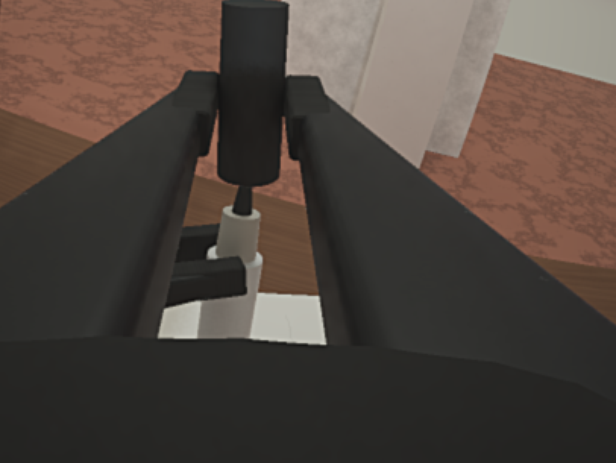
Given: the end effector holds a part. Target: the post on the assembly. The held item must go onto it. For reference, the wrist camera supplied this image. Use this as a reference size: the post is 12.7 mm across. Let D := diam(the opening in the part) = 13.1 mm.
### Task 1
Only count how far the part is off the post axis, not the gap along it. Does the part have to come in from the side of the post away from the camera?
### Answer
No

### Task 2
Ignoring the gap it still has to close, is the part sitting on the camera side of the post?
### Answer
Yes

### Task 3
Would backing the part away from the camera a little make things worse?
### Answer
No

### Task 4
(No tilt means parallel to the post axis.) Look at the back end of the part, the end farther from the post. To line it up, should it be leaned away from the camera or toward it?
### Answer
Away

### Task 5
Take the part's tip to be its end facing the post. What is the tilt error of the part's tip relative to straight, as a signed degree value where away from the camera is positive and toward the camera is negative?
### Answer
+7.4°

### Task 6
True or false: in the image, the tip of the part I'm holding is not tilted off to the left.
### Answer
True
